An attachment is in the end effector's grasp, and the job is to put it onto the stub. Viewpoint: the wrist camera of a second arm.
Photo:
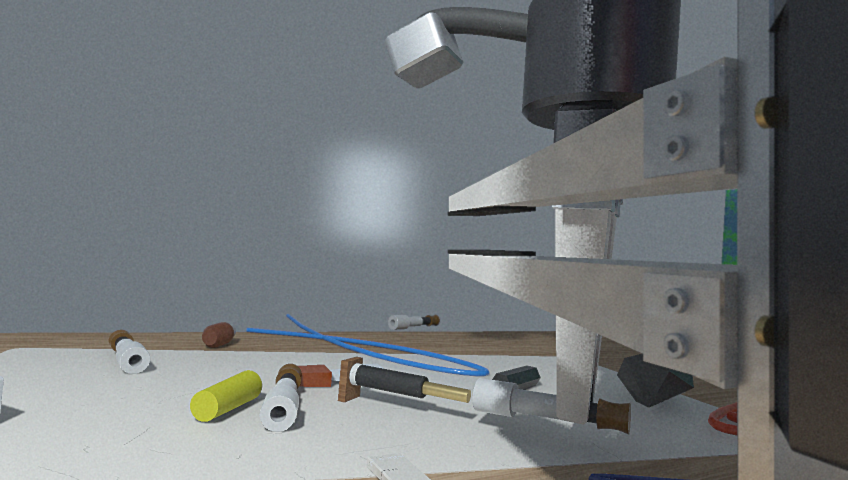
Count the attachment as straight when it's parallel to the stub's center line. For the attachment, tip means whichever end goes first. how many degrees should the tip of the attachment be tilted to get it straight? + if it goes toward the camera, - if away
+2.5°
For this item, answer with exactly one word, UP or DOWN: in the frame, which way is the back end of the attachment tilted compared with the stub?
UP
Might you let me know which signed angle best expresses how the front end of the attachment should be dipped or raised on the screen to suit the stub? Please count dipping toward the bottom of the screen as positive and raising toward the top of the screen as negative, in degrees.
-1.7°
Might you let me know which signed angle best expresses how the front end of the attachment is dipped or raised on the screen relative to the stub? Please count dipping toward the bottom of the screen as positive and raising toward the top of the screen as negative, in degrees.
+1.7°
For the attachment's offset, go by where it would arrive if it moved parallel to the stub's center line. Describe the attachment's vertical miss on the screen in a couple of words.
Too far up
